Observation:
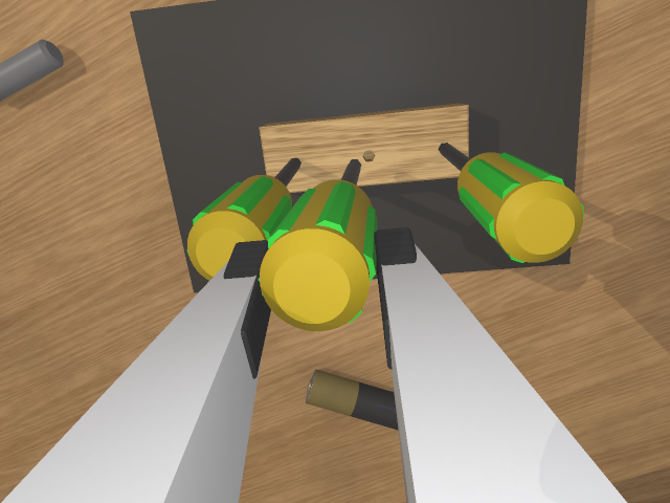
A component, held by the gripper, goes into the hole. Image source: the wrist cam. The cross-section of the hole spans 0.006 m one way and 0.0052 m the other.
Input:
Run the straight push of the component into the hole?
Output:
No. Tilt the component's back end 2 degrees to the right, pivoting on its tip. Shift the component 6.3 mm to the right and 0.6 mm toward the top of the picture. Then push it straight in.
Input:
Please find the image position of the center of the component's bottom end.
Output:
[354, 165]
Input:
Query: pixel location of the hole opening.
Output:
[368, 156]
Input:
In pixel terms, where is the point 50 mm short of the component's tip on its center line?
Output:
[346, 188]
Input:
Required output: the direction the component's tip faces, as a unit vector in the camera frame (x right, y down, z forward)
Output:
[0.09, -0.33, 0.94]
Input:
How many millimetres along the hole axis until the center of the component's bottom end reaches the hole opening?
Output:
Unclear when looking along the axis: probably 17 to 40 mm. A side view would settle it.
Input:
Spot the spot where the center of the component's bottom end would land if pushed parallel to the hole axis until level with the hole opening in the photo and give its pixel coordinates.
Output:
[355, 157]
